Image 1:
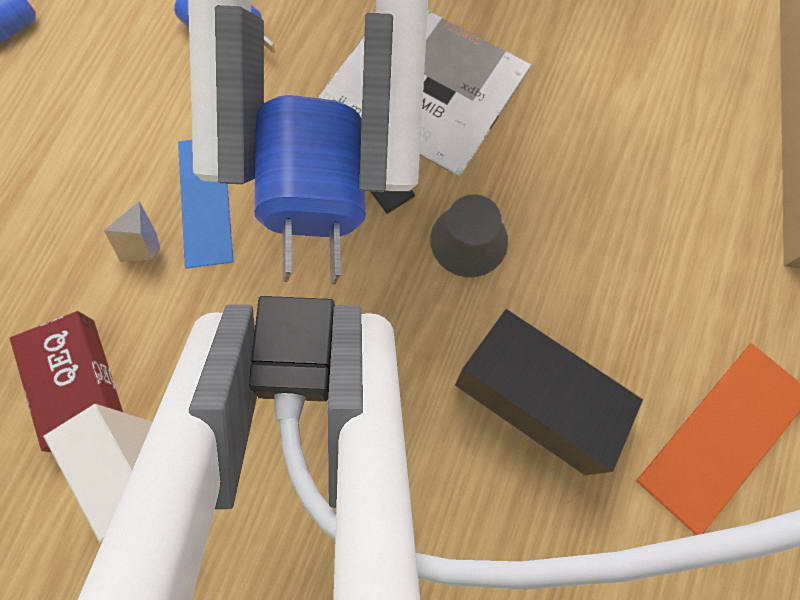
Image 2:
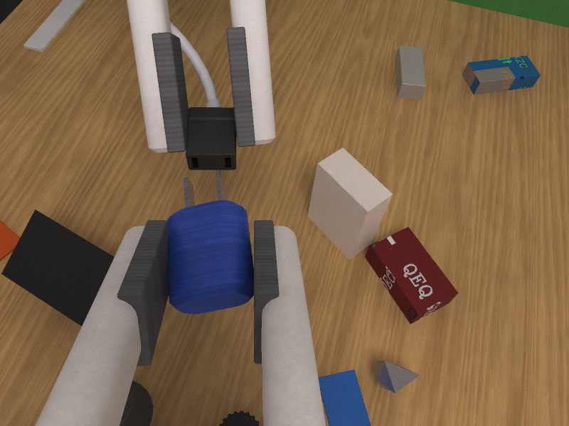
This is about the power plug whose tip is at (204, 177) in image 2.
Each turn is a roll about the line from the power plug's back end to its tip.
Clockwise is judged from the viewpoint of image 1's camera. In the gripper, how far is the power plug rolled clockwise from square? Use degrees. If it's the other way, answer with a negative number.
16
